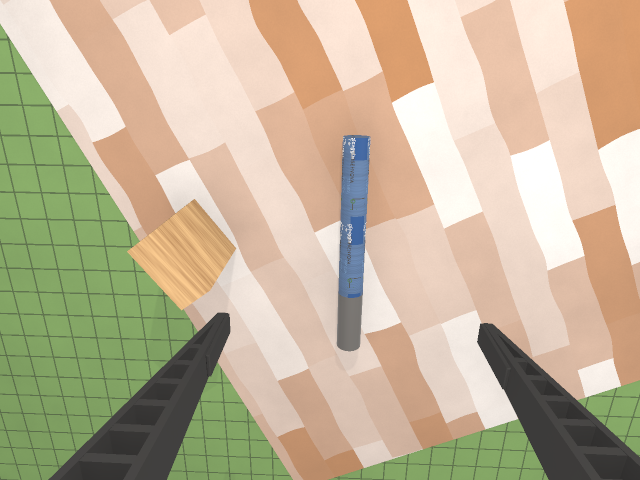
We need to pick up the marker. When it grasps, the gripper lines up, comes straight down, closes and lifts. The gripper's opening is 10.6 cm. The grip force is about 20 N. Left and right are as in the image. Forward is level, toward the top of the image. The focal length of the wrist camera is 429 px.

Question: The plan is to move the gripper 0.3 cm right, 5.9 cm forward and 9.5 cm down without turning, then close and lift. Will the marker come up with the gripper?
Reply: Yes.

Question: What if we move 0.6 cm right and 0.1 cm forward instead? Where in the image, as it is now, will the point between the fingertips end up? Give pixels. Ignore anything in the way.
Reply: (368, 324)

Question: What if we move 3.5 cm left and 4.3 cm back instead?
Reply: (274, 406)

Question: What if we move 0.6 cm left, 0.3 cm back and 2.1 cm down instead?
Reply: (339, 309)
